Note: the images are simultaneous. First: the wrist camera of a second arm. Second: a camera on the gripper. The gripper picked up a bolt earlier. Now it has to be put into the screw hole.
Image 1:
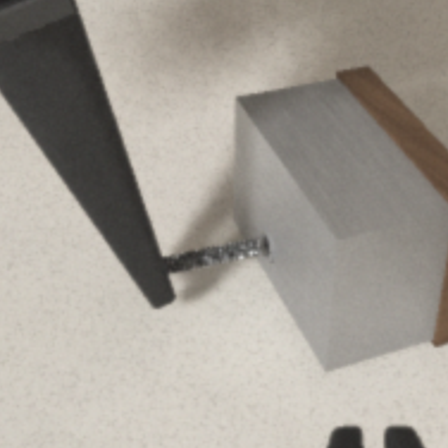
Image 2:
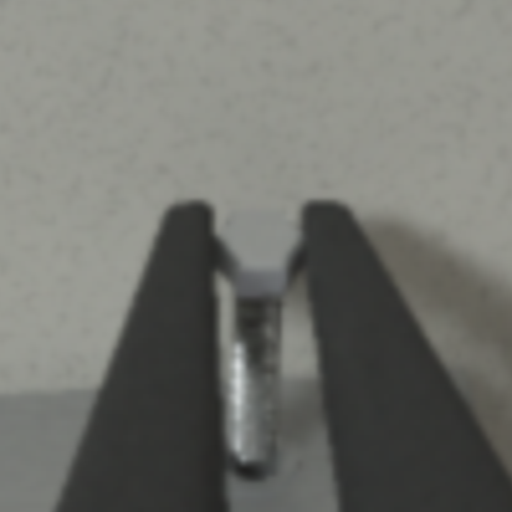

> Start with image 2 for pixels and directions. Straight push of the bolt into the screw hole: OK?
Yes. It's lined up and straight, so push it straight in.
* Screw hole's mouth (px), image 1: (264, 245)
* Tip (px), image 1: (257, 246)
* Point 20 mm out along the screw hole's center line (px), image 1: (202, 260)
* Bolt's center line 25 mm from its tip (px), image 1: (177, 263)
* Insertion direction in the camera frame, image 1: [0.90, -0.20, 0.39]
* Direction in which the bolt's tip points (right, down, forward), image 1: [0.91, -0.17, 0.38]
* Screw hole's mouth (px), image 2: (253, 453)
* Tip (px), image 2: (253, 441)
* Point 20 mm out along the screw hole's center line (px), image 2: (252, 342)
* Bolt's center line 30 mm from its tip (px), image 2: (259, 271)
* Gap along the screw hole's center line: 2.4 mm
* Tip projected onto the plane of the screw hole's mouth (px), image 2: (253, 454)
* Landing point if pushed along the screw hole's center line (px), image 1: (264, 244)
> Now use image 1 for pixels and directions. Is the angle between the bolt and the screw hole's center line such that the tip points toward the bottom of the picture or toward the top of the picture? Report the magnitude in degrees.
Down, 2 degrees
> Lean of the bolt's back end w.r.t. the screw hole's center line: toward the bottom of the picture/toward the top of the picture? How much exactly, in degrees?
Up, 2 degrees
